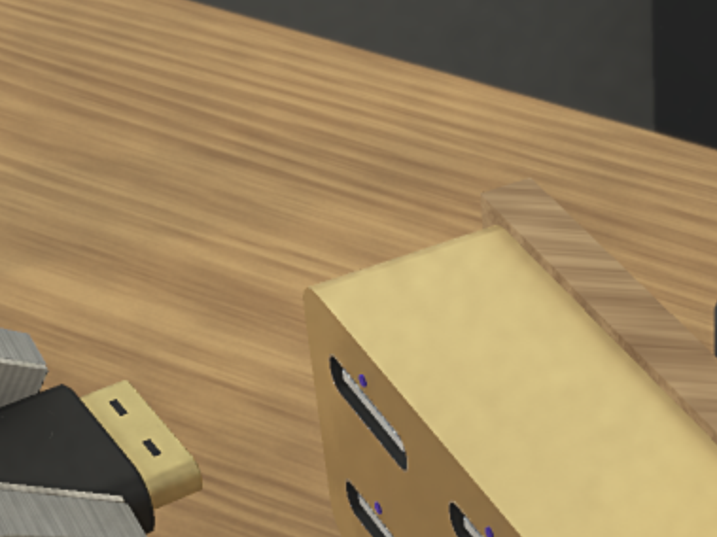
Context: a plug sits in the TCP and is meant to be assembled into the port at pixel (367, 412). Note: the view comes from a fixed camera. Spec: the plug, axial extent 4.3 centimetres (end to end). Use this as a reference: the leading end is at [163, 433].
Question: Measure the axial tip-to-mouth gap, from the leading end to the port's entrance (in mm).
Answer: 28.0
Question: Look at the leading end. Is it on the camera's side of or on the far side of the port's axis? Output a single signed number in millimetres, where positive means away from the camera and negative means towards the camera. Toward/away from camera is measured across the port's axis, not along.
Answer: +7.7
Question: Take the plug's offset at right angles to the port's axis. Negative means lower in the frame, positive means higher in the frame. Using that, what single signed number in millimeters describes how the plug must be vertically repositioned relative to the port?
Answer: -7.3 mm
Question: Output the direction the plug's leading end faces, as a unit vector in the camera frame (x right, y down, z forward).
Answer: [0.78, -0.36, 0.51]
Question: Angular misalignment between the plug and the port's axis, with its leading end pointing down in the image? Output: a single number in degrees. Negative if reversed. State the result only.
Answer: -2
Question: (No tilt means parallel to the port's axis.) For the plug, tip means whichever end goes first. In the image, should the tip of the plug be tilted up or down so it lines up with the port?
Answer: down
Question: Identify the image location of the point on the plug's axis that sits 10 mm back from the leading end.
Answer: [100, 459]
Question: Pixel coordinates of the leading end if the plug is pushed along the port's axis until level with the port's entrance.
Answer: [337, 372]
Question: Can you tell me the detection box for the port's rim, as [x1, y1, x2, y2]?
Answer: [330, 356, 407, 470]
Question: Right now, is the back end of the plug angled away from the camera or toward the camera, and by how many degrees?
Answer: Toward the camera, 3 degrees
